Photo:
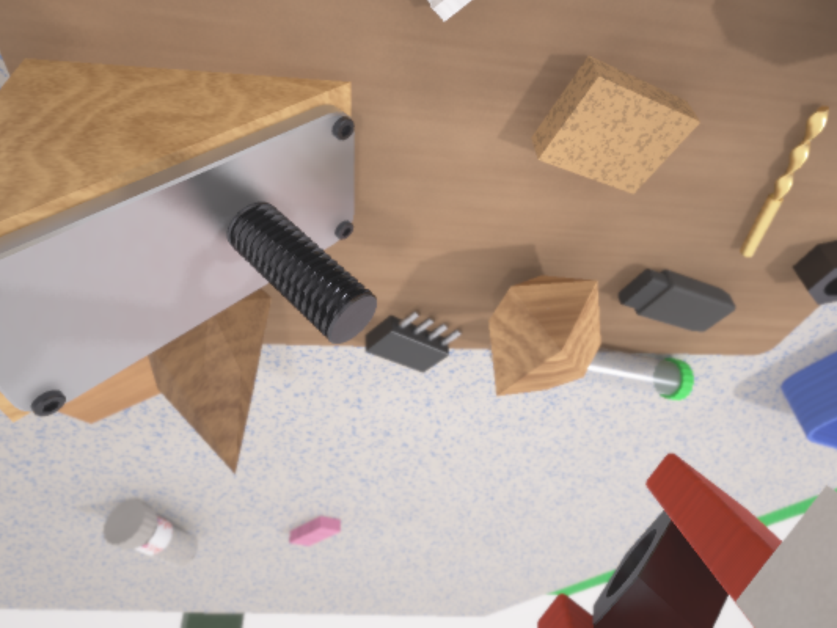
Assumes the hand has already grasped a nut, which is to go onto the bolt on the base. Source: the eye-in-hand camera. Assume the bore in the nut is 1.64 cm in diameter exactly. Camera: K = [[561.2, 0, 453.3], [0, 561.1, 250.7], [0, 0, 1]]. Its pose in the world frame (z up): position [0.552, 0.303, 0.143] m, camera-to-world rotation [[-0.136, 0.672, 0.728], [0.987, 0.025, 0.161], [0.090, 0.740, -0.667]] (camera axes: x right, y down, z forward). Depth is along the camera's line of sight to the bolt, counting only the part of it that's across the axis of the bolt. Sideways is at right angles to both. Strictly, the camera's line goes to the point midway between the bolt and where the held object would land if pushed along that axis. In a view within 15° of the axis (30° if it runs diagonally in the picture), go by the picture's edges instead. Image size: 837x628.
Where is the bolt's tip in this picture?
(354, 320)
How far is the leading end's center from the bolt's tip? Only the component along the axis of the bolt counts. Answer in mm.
78 mm
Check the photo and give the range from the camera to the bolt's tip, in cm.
14.0 cm
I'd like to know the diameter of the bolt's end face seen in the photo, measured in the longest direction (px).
61 px
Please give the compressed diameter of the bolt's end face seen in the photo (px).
26 px
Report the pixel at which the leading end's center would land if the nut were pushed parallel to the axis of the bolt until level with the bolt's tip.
(367, 321)
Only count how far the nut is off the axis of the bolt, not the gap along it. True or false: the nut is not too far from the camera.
False
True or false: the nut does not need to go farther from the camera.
True
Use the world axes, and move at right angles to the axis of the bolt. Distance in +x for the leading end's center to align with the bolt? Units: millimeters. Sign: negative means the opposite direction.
-5
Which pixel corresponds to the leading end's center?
(631, 562)
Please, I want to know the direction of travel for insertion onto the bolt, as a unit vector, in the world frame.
[0.00, -0.67, -0.74]
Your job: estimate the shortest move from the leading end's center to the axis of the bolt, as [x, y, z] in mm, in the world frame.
[-4.8, -3.2, 2.9]
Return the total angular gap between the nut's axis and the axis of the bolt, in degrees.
0.0 degrees
